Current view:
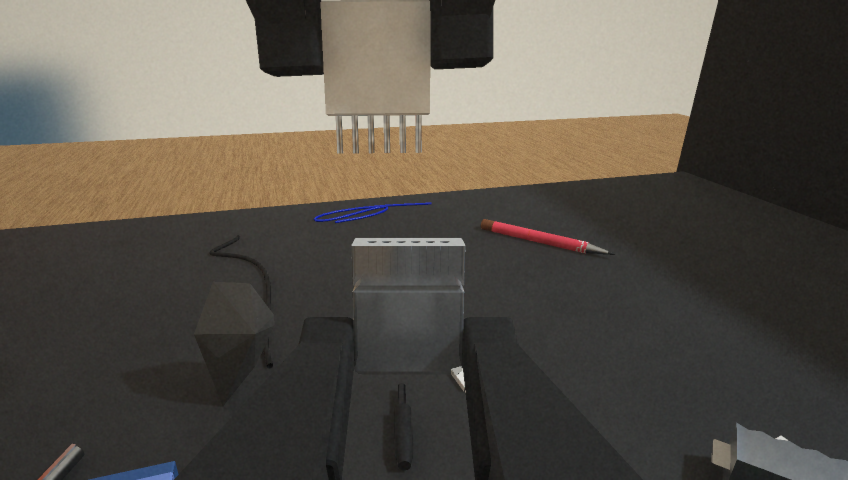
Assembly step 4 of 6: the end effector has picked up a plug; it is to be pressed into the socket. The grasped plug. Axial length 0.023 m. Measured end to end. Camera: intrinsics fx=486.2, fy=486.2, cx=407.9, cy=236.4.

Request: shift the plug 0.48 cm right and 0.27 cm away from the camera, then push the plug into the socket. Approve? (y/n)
Yes. It's already straight, so go ahead.
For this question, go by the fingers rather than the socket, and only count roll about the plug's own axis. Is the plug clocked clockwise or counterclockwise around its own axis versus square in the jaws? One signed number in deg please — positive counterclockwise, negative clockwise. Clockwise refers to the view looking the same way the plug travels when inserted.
0
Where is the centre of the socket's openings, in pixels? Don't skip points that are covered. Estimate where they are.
[408, 241]
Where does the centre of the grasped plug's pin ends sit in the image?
[379, 153]
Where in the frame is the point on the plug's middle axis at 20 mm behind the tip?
[376, 20]
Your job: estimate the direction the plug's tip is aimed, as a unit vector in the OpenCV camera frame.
[0.01, 0.97, 0.23]
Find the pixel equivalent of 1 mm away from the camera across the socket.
1.2
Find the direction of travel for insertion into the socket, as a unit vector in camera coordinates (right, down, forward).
[0.00, 0.98, 0.20]
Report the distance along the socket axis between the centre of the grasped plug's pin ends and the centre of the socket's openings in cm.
1.53 cm
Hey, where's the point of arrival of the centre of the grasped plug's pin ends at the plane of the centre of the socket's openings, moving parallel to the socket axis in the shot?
[380, 245]
